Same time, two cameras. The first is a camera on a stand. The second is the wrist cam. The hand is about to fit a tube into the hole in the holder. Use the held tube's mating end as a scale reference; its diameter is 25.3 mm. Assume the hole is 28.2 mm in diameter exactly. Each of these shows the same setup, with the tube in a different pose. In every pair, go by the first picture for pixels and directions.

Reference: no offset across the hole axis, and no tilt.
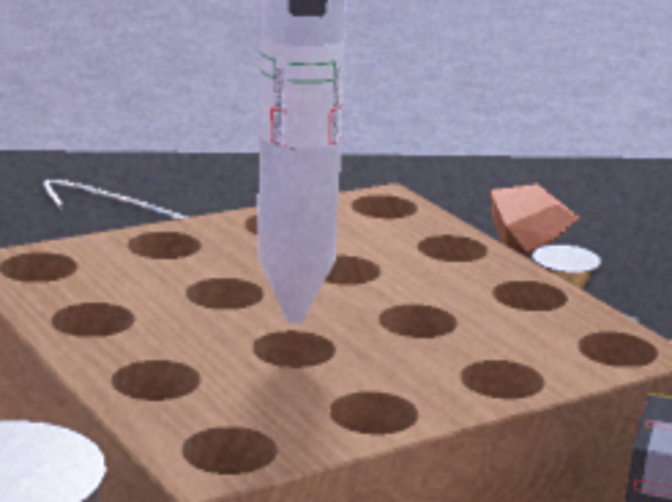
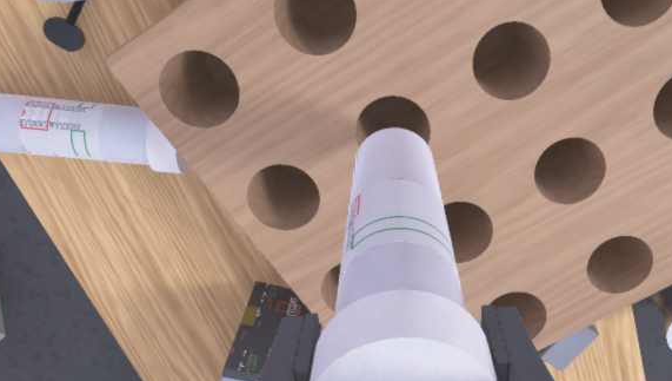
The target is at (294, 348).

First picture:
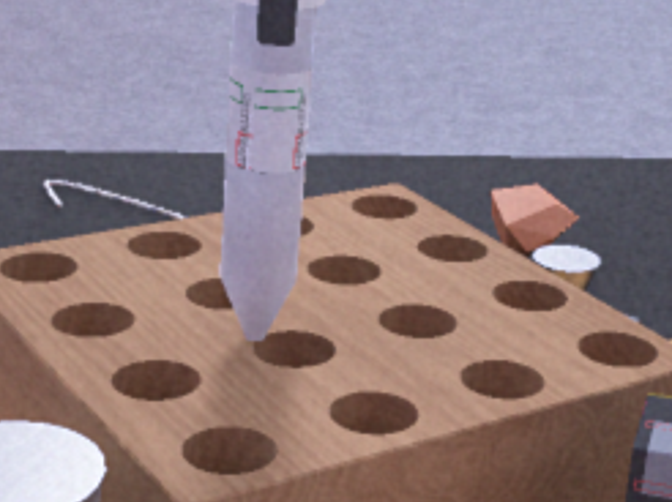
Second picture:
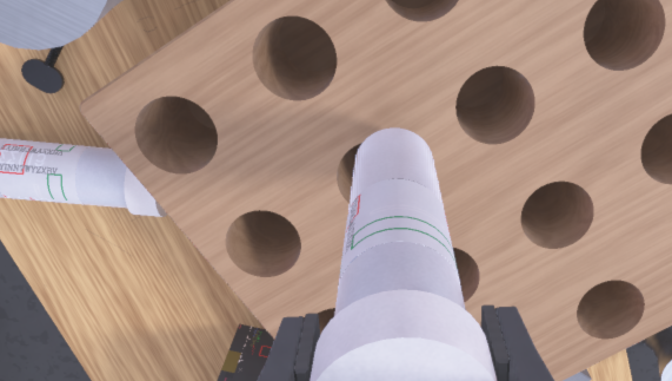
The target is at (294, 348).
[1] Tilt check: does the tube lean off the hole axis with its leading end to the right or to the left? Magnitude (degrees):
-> left, 2.3 degrees

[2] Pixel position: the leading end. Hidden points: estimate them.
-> (254, 337)

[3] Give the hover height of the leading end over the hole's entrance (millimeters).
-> 0.4 mm

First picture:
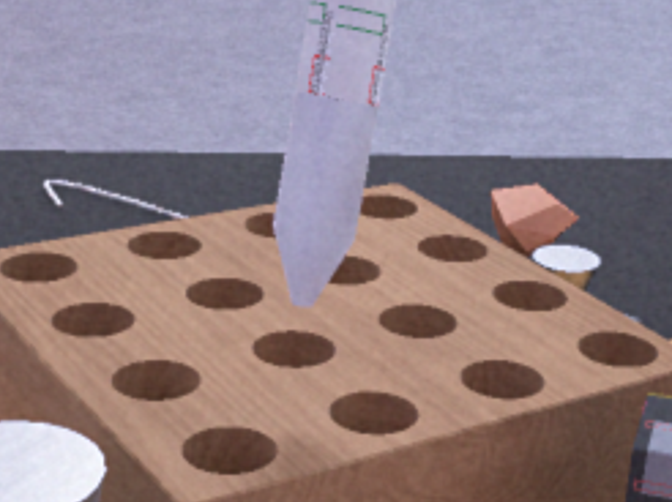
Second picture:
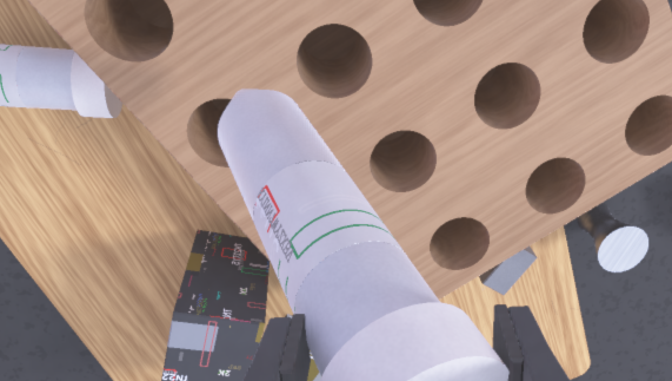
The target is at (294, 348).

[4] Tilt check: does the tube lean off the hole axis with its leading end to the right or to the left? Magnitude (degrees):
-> left, 7.7 degrees

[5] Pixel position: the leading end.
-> (301, 305)

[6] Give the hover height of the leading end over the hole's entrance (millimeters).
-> 30.3 mm

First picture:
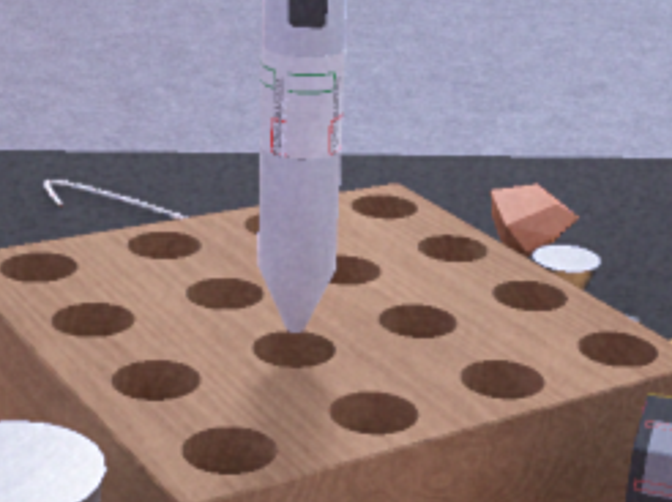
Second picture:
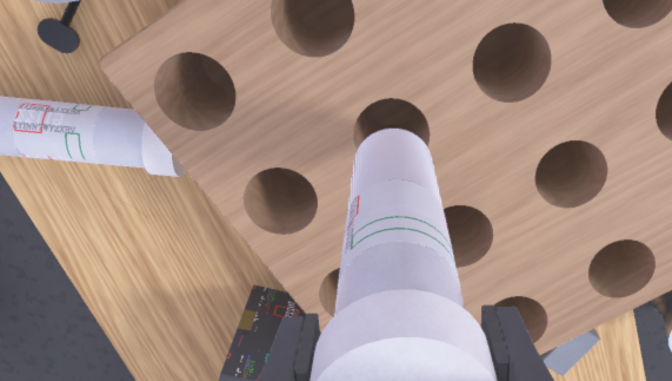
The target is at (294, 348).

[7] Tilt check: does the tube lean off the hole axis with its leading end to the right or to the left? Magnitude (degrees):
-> right, 0.1 degrees

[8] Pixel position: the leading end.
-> (295, 328)

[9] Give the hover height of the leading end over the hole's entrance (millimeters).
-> 7.5 mm
